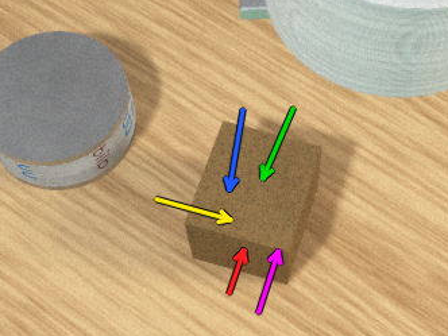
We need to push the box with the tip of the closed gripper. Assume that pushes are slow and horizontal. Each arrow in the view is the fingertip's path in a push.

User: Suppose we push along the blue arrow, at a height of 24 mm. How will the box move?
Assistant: It slides, and turns counterclockwise by about 25° (seen from above).
